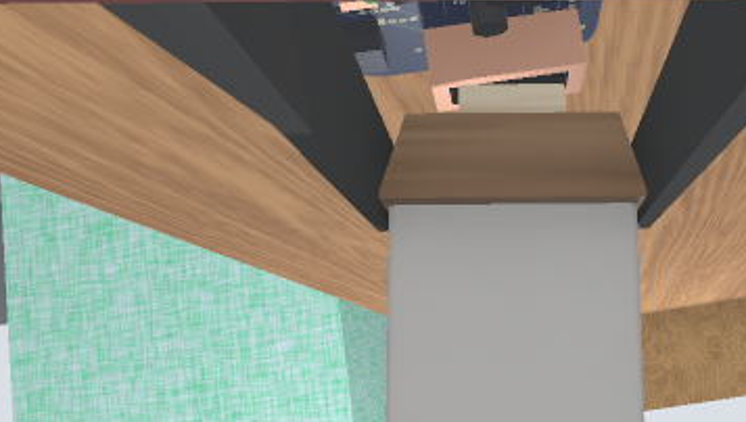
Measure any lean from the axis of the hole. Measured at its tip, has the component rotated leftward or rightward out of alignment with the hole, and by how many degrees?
Rightward, 8°
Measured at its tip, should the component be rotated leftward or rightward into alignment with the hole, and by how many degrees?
Leftward, 8°
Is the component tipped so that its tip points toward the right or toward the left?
Its tip points toward the right.
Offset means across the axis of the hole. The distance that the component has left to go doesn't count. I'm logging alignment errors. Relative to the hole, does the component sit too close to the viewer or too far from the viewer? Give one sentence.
It sits too close to the viewer.
